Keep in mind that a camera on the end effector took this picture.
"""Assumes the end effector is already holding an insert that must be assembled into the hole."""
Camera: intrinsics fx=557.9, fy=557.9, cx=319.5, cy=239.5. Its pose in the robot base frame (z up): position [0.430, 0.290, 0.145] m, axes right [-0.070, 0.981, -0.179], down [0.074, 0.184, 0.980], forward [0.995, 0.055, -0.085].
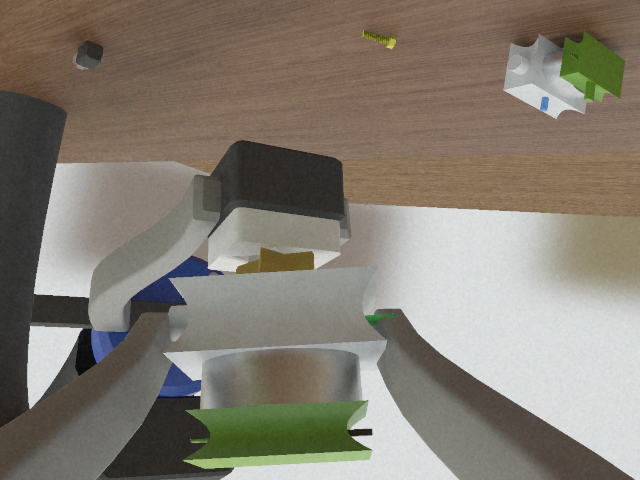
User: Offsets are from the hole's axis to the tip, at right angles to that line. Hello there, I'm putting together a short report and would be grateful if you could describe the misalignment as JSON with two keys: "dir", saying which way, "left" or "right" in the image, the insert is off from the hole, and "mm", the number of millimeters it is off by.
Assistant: {"dir": "right", "mm": 1.9}
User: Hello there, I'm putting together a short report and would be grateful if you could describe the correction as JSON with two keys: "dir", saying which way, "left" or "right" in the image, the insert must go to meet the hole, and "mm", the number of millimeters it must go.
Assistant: {"dir": "left", "mm": 1.9}
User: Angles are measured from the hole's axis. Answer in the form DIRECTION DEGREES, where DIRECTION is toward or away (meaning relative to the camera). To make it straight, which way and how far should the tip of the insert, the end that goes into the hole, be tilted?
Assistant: toward 9
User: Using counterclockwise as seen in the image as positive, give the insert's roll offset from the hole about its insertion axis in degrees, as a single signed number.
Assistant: 28
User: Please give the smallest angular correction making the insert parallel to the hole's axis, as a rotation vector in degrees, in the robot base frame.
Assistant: [0, 9, -2]
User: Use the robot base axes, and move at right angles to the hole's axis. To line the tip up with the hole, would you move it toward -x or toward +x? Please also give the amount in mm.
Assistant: +x, 12.4 mm
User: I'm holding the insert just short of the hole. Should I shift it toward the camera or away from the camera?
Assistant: I should shift it away from the camera.
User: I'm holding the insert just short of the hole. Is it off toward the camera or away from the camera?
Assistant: It's off toward the camera.
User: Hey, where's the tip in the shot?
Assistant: (279, 263)
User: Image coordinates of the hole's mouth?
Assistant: (272, 261)
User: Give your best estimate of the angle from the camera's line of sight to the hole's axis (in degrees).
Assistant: 74°
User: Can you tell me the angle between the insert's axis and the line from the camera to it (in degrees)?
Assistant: 66°
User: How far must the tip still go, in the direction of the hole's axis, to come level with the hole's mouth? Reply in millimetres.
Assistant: 4.3 mm
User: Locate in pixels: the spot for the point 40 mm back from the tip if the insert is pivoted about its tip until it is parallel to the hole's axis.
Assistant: (280, 430)
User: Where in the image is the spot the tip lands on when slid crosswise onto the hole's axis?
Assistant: (272, 276)
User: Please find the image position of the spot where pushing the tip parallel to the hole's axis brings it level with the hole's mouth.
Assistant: (279, 247)
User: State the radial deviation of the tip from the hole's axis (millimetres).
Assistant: 12.9 mm
